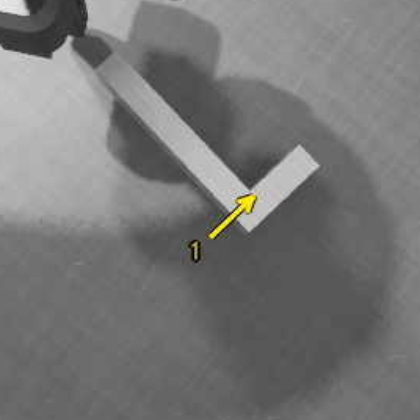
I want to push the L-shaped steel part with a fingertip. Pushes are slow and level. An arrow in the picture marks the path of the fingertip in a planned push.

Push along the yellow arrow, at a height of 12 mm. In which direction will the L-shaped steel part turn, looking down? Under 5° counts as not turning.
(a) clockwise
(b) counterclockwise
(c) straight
b
